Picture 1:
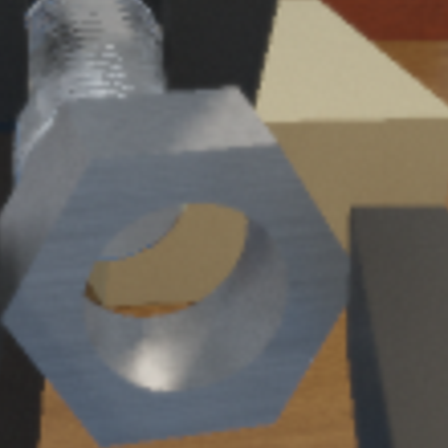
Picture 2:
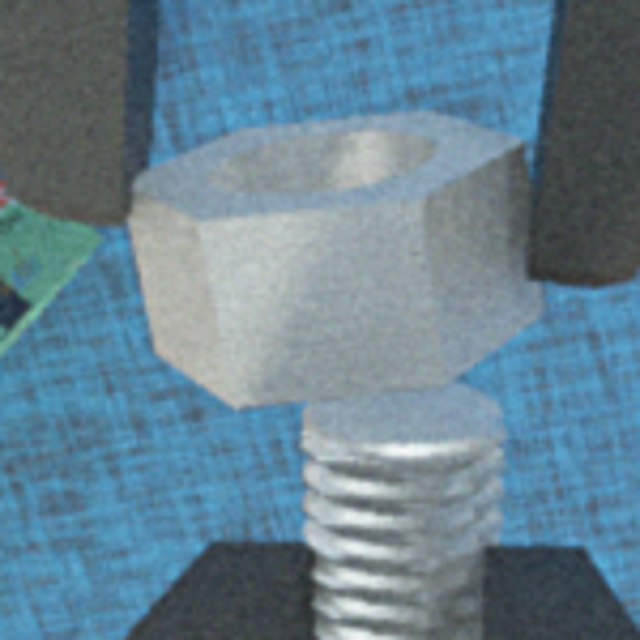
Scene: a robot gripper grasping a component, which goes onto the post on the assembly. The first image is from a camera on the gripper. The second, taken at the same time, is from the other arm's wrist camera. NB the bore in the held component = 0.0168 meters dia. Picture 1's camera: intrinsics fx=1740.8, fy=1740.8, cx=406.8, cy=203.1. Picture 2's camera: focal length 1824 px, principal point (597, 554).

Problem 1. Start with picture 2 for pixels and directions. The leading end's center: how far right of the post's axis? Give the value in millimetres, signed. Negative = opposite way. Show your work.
Leading end at (351, 337), post at (403, 410)
Gap along the axis ≈ 4.9 mm
Pushed straight on, it lands at (351, 397)
Its miss has a component of 51.3 px left
Scale that way ≈ 13.1 px/mm
Offset = 51.3 / 13.1 = 3.9 mm
Answer: -3.9

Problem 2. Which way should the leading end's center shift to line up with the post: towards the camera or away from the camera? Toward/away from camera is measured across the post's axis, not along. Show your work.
Picture 2: leading end at (351, 337), post at (403, 410)
Picture 1: leading end at (153, 230), post at (103, 185)
Let g be the gap along the axis, d the offset away from picture 2's camera, and s the offset to the right in picture 2
s ≈ -3.9 mm
In picture 2 it looks 5.5 mm out along the axis: 0.93 g + 0.37 d + 0.01 s = 5.5
In picture 1 it looks 4.3 mm out along the axis: 0.4 g + 0.92 d - 0.01 s = 4.3
Solving: g = 5.0 mm, d = 2.5 mm
Answer: Towards

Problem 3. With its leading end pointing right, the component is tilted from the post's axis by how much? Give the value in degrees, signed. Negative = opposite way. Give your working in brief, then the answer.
Leading end at (351, 337)
10 mm back along its center line: (331, 209)
If it were straight, that would be at (349, 208)
The difference has a component of 18.5 px left
At about 13.7 px/mm, that's 18.5 / 13.7 = 1.4 mm
Its rear end leans asin(1.4 / 10) = 8° that way, so its leading end points right
Answer: 8
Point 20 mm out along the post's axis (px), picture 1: (114, 286)
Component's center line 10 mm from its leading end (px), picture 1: (178, 279)
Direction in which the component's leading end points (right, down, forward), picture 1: [-0.33, -0.39, 0.86]
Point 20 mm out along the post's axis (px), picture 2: (403, 149)
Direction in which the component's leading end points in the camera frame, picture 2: [0.09, 0.89, 0.45]
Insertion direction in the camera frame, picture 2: [-0.05, 0.90, 0.44]
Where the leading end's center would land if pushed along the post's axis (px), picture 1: (150, 207)

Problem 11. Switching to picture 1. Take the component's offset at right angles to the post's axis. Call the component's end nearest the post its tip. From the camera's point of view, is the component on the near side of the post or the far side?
The far side.

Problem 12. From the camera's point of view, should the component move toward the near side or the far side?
Toward the near side.
